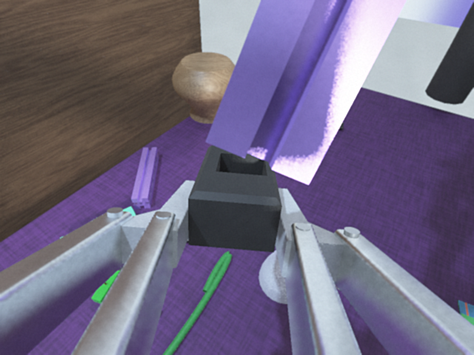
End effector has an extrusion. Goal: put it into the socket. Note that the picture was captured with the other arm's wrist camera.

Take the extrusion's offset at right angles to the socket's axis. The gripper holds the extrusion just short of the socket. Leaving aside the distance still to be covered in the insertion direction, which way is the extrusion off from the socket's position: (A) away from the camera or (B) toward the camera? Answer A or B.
B
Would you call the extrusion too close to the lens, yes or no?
Yes
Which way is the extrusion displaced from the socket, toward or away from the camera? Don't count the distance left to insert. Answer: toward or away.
toward
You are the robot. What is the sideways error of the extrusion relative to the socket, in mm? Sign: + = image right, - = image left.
+3 mm
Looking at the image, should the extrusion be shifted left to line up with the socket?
Yes
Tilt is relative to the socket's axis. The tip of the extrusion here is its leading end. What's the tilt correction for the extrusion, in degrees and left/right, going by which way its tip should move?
18° right
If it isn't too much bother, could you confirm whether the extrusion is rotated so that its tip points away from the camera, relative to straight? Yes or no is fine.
No
